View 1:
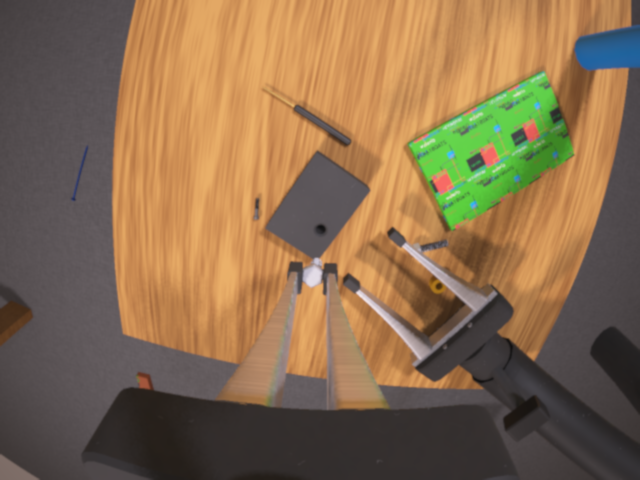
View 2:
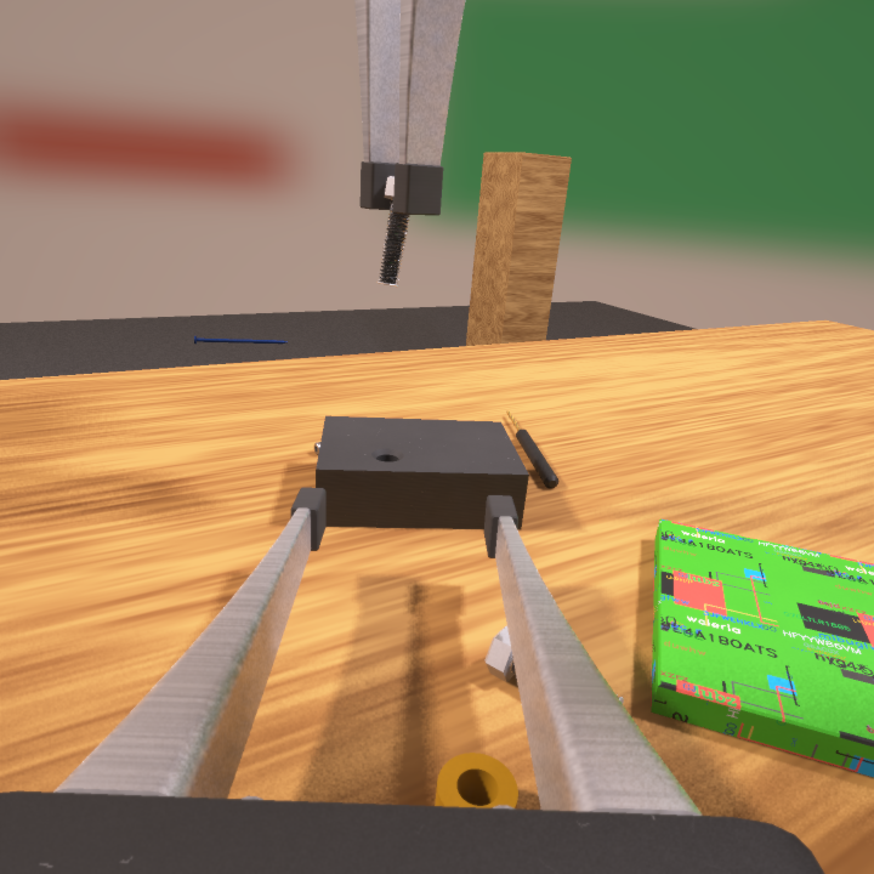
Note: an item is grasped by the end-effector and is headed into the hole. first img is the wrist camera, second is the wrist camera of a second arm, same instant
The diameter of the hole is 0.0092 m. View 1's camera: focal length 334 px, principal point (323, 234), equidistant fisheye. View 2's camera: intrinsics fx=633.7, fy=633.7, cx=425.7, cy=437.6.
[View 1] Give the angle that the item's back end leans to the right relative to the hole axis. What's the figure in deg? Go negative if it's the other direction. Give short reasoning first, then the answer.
Tip at (316, 263)
30 mm back along its center line: (313, 274)
If it were straight, that would be at (315, 283)
The difference has a component of 2.7 px to the left
At about 1.62 px/mm, that's 2.7 / 1.62 = 1.7 mm
Its back end leans asin(1.7 / 30) = 3° that way, so its tip points to the right
=> -3

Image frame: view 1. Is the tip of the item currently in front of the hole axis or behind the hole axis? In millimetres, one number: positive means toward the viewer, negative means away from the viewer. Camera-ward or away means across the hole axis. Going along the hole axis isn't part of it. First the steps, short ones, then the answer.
View 1: tip at (316, 263), hole at (320, 230)
View 2: tip at (387, 285), hole at (387, 455)
Let g be the gap along the axis, d the offset away from view 1's camera, and s the offset to the right in view 1
s ≈ -1.9 mm
In view 1 it looks 23.5 mm out along the axis: 0.32 g + 0.95 d + 0.01 s = 23.5
In view 2 it looks 61.2 mm out along the axis: 0.91 g - 0.23 d - 0.34 s = 61.2
Solving: g = 67.1 mm, d = 2.2 mm
=> -2.2

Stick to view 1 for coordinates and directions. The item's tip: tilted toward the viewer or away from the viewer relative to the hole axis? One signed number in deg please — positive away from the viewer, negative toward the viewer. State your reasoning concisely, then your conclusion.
If it were straight, the item would be seen about 24° from end-on
It's seen about 14° from end-on
Its back end leans 24 - 14 = 10° toward the viewer, so its tip points away from the viewer
=> 10

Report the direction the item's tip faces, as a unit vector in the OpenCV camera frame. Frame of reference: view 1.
[0.05, -0.14, 0.99]

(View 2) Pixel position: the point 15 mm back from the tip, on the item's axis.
(394, 242)

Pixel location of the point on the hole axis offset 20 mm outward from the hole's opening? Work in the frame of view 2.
(390, 408)

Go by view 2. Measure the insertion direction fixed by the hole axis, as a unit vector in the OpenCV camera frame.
[-0.07, 0.92, 0.38]

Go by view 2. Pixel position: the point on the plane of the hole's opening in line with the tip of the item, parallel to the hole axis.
(380, 454)

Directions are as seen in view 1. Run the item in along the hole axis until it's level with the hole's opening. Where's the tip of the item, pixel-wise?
(318, 232)
